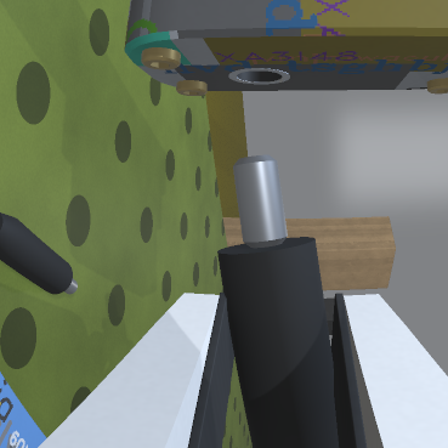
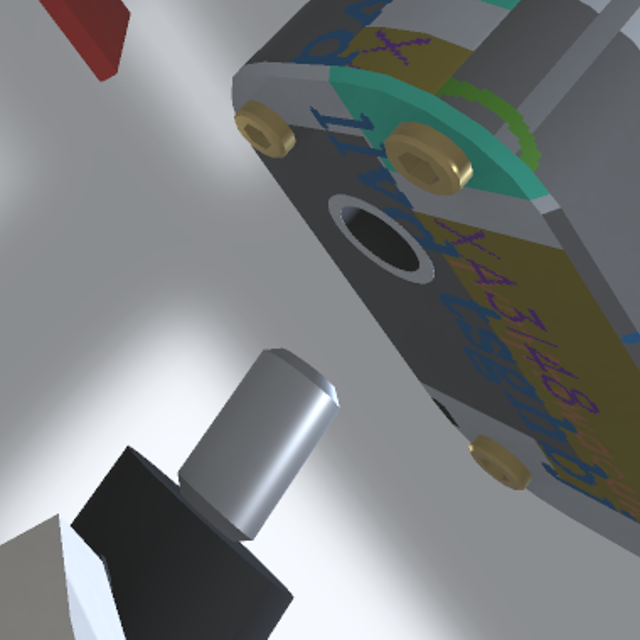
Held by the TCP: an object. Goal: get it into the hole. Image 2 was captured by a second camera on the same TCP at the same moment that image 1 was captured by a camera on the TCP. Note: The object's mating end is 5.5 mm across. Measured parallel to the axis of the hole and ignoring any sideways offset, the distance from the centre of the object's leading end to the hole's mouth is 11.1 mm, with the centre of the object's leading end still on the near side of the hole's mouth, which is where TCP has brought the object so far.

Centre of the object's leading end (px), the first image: [254, 157]
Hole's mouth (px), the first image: [259, 76]
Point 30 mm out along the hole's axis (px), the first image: [258, 301]
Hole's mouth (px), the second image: [379, 238]
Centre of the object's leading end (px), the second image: [307, 368]
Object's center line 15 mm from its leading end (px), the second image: [167, 574]
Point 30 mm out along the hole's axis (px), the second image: [81, 578]
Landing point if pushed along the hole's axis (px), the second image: [412, 246]
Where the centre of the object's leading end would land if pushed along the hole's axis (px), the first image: [255, 70]
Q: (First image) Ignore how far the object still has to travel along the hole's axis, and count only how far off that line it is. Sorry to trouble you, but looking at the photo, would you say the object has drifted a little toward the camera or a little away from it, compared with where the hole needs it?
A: toward
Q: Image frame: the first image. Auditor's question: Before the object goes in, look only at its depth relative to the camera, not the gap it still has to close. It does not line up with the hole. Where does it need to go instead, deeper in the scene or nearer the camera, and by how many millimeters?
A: Deeper in the scene, 3.1 mm
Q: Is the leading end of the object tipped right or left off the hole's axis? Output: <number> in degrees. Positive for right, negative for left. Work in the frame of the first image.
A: -8
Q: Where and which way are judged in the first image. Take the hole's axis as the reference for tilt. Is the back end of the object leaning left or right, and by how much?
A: Right, 8°
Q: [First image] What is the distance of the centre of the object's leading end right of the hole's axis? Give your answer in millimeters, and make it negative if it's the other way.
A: -0.6
